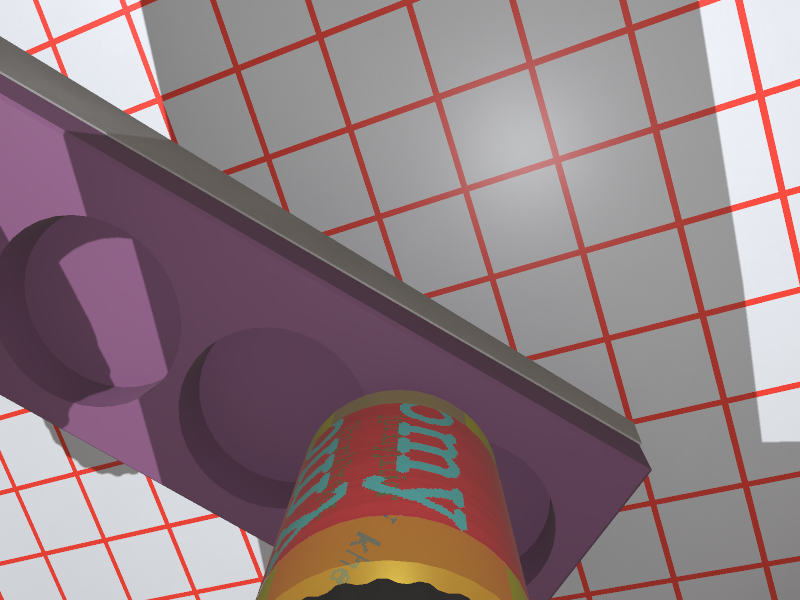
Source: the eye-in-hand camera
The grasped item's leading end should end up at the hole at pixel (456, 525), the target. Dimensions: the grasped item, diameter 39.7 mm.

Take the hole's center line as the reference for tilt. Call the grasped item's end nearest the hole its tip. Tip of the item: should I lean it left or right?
Right.
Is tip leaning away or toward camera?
away
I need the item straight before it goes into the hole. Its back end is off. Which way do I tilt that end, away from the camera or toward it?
Away from the camera.
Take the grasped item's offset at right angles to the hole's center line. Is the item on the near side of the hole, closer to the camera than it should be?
Yes
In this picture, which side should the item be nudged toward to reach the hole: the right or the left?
It should be nudged toward the right.
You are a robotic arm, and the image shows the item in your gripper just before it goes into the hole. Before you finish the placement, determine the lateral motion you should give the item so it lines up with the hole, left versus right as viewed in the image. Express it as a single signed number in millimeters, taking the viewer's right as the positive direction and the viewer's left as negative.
+13.0 mm
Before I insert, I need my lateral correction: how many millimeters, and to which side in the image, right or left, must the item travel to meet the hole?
13.0 mm, right
